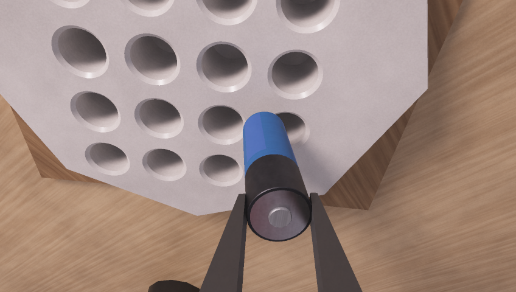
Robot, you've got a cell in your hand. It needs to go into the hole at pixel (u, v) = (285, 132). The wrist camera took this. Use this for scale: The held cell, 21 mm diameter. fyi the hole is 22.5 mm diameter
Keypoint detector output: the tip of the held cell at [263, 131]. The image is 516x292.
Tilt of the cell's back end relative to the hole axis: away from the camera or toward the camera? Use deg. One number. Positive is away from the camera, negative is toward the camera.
-15

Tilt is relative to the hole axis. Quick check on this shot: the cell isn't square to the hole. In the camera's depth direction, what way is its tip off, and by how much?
Away from the camera, 15°

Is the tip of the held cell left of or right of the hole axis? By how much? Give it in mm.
left, 11.1 mm

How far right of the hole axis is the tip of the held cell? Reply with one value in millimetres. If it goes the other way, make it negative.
-11.1

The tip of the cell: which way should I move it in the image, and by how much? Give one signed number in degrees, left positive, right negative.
-6°

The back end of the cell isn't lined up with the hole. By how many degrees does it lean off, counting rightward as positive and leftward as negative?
+6°

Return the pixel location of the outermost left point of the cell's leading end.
[242, 131]

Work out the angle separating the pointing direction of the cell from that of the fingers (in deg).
12°

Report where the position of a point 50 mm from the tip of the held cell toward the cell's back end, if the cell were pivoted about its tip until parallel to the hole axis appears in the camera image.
[258, 209]

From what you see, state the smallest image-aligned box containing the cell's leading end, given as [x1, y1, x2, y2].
[242, 111, 284, 150]

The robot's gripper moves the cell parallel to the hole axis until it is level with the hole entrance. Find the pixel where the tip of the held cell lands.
[264, 117]

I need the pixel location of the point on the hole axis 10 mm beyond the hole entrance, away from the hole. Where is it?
[285, 143]

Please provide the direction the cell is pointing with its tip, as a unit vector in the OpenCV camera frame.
[-0.06, -0.42, 0.91]

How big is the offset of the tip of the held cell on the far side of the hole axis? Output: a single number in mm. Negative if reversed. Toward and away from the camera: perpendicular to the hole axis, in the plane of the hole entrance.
-9.6
